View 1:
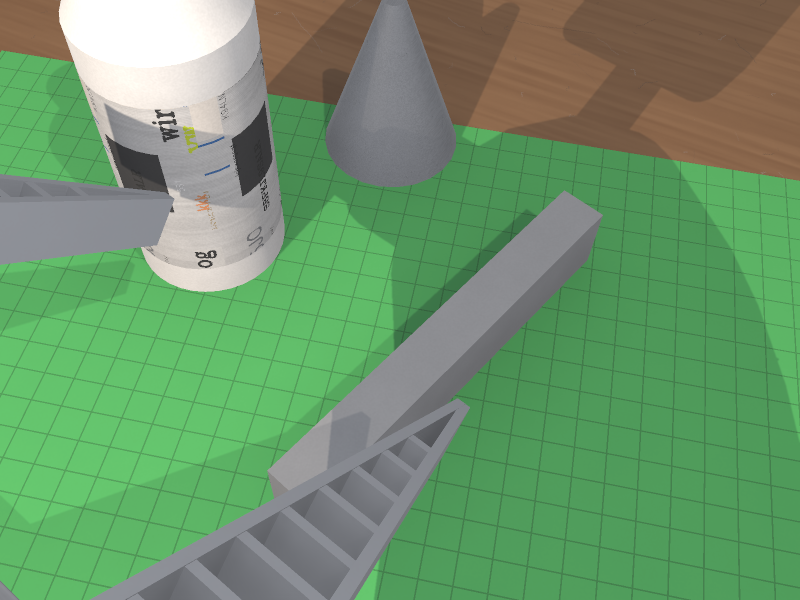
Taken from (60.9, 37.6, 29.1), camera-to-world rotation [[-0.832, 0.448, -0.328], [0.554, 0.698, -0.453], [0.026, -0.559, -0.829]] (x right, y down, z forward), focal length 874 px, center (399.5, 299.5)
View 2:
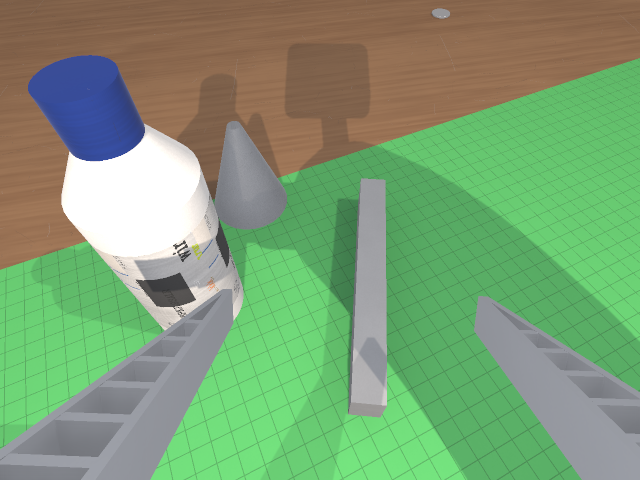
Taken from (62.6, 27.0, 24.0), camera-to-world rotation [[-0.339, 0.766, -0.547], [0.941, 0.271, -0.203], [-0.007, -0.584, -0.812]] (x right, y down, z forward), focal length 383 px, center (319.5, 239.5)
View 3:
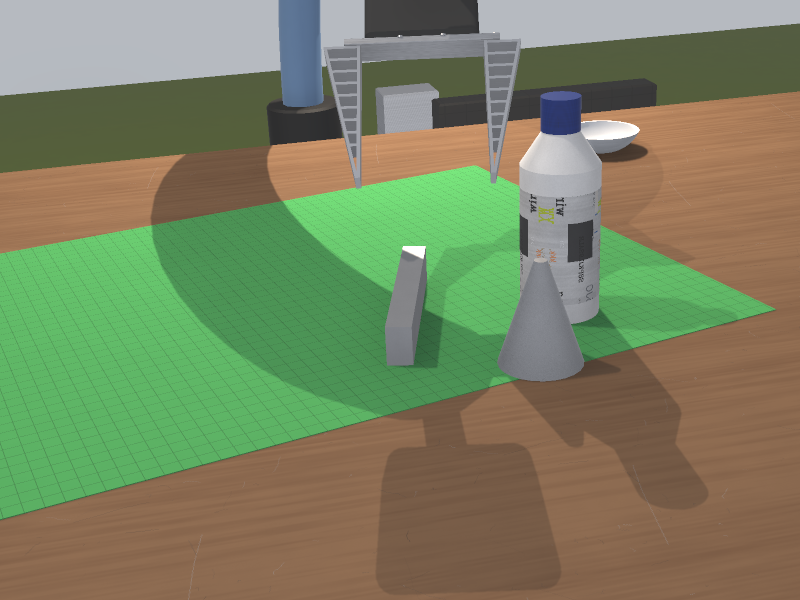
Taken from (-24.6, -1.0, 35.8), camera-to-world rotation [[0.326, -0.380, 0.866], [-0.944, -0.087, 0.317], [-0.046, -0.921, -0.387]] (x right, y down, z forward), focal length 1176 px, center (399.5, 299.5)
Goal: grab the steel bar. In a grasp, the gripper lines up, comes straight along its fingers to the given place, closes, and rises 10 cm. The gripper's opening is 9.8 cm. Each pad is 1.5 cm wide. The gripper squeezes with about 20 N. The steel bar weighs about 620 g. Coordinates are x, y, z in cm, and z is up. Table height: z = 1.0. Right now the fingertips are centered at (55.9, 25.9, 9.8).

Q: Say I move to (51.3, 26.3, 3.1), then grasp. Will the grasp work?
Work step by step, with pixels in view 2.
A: Open fingertips: (293, 292) and (454, 296)
Their height above the table: 2.1 cm
Way in: clear.
The fingers overlap it by 2.1 cm from their tips.
Width at the pads: 1.8 cm
Once gripped, the pads press on it head-on.
Weight: about 620 g
Center of mass: (369, 281)
The pads can hold that.
Answer: Yes.
